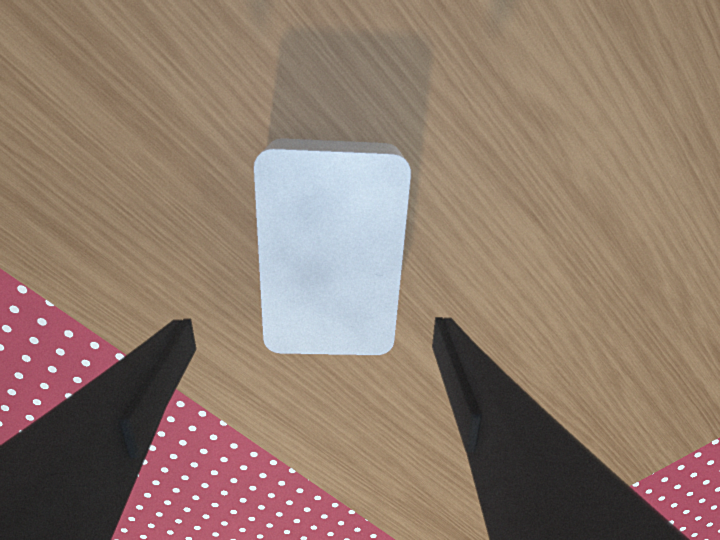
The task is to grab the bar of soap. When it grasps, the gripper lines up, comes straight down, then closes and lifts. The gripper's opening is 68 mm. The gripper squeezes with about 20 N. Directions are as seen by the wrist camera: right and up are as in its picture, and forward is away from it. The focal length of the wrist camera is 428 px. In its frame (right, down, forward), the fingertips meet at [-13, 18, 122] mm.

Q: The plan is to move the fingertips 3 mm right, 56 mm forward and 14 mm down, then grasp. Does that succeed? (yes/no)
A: no

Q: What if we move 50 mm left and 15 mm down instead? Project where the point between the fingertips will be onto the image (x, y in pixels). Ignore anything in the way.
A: [141, 384]

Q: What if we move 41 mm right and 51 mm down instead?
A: [457, 511]

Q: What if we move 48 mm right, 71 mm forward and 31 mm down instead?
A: [436, 379]

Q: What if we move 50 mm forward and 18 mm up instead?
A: [328, 268]

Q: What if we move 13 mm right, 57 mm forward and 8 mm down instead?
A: [359, 330]

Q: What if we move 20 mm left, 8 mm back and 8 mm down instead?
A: [239, 365]

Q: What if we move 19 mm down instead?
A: [315, 400]

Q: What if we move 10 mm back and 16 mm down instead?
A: [311, 400]
